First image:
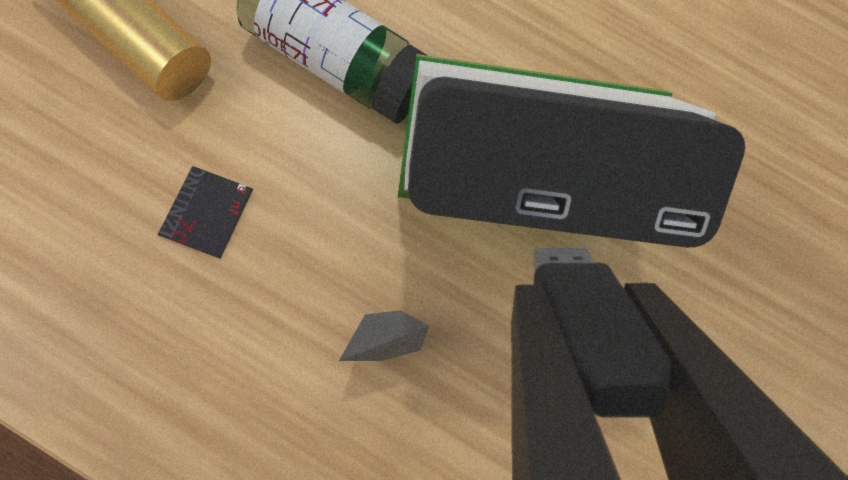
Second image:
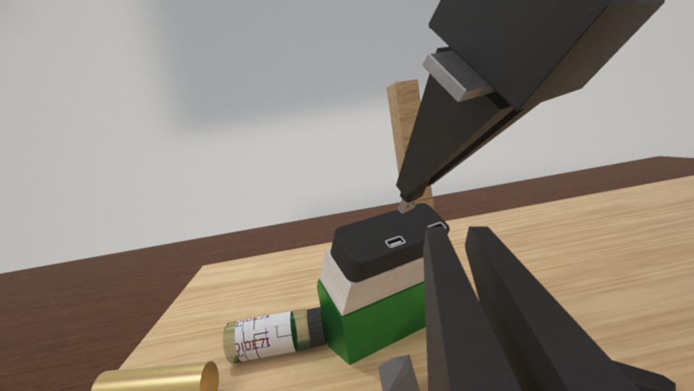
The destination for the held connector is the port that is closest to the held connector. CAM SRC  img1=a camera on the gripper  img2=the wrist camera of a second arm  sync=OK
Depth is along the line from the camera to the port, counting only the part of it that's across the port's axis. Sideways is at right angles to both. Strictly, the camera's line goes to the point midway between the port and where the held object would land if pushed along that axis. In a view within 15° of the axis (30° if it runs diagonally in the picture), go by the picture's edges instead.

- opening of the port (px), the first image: (543, 203)
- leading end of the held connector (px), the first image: (559, 256)
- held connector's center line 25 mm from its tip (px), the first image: (586, 312)
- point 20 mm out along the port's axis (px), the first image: (559, 228)
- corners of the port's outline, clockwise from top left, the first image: (523, 192), (567, 198), (563, 215), (519, 209)
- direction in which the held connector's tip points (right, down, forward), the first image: [0.00, -0.40, 0.92]
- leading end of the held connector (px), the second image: (405, 208)
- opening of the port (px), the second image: (395, 241)
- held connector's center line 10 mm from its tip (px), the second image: (410, 198)
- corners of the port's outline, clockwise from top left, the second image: (386, 241), (400, 236), (404, 241), (390, 246)
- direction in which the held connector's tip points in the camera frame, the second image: [-0.19, 0.72, 0.67]
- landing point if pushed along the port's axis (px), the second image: (393, 244)
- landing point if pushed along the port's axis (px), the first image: (531, 208)
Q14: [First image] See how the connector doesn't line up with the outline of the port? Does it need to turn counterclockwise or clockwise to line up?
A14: clockwise
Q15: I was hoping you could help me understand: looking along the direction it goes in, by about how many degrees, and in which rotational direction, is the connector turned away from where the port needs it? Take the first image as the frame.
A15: 8° counterclockwise
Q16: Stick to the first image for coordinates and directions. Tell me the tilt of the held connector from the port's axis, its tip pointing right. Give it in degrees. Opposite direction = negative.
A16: 2
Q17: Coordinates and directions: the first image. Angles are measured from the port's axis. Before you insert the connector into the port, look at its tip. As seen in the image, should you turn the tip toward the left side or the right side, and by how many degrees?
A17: The left side, 2 degrees
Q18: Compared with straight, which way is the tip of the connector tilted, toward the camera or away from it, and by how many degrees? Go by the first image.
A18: Toward the camera, 2°
